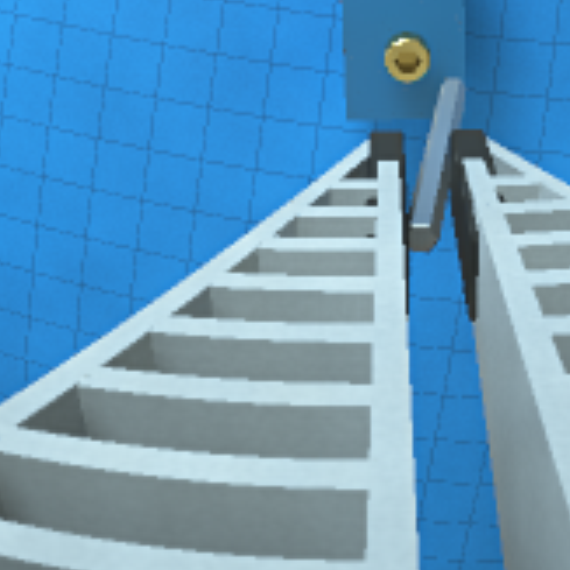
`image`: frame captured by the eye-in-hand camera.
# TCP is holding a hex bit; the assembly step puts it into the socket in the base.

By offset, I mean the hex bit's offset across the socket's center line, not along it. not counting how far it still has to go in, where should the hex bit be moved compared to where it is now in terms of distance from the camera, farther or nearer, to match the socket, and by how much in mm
nearer, 5.0 mm
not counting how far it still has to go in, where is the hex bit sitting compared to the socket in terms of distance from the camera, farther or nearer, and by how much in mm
farther, 5.0 mm
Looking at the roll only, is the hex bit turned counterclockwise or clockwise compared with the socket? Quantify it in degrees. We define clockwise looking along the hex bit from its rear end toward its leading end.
Unclear from this view: probably between 11° clockwise and 25° counterclockwise. I'd look again from closer, or from another side.
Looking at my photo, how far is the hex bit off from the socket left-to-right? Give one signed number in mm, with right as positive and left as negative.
+8.6 mm
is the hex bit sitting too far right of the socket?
yes
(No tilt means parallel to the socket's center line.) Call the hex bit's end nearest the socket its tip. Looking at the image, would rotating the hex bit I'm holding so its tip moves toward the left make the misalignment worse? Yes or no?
No
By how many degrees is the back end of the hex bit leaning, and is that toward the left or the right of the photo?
8°, toward the left.
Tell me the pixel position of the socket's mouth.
(407, 61)
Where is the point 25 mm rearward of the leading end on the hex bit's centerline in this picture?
(444, 132)
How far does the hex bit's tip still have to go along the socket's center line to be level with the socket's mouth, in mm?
Unclear at this size: probably 1 to 21 mm. A closer look would settle it.
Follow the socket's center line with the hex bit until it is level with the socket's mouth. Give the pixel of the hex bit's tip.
(450, 76)
